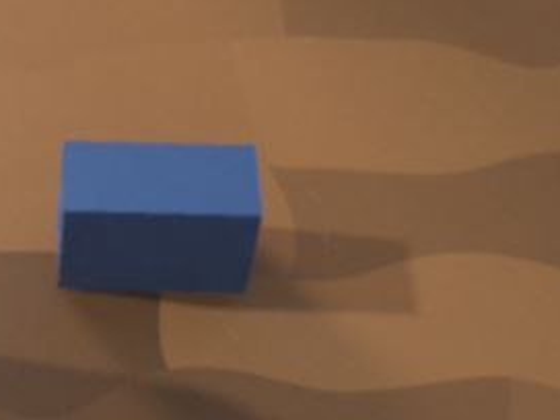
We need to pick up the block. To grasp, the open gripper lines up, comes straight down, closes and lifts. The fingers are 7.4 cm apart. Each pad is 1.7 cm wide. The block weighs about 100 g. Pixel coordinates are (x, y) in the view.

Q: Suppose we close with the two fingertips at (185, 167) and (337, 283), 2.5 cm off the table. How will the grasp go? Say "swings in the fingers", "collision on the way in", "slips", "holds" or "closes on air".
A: slips
